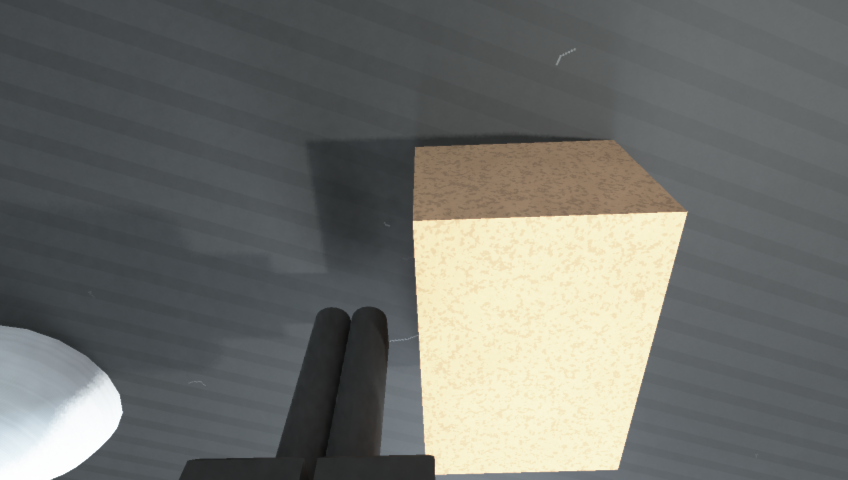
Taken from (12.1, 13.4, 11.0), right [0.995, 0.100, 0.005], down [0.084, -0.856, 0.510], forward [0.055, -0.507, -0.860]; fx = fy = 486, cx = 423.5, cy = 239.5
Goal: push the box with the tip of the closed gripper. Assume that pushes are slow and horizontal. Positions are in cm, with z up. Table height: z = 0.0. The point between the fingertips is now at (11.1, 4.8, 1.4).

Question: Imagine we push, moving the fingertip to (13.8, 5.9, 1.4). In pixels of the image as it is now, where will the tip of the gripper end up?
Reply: (461, 309)

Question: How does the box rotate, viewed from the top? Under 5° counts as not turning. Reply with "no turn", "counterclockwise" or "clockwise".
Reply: no turn

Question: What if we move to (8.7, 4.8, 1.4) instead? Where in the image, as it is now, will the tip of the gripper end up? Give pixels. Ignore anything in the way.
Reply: (256, 325)

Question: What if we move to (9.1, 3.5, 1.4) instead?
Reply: (273, 364)
